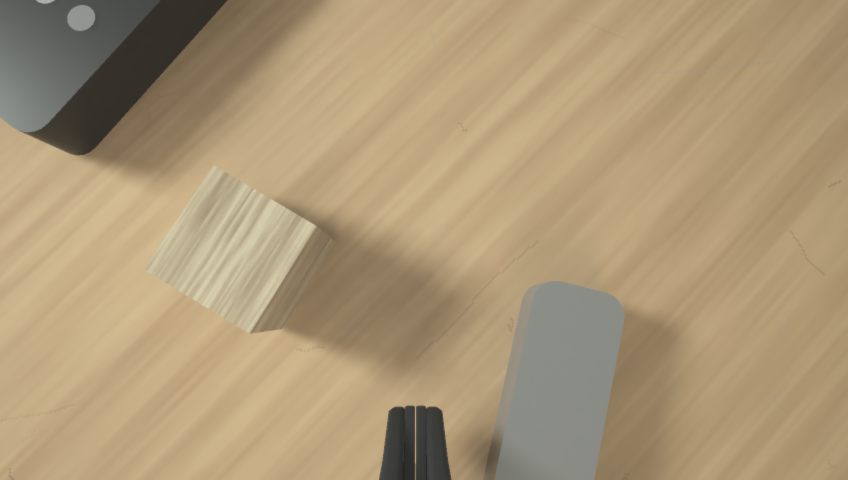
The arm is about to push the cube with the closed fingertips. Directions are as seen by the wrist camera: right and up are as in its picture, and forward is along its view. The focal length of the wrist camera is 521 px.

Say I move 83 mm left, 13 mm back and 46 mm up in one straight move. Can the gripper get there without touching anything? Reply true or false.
false

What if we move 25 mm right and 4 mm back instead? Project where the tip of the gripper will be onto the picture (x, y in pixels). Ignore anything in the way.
(521, 420)

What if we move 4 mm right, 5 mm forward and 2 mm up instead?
(432, 399)
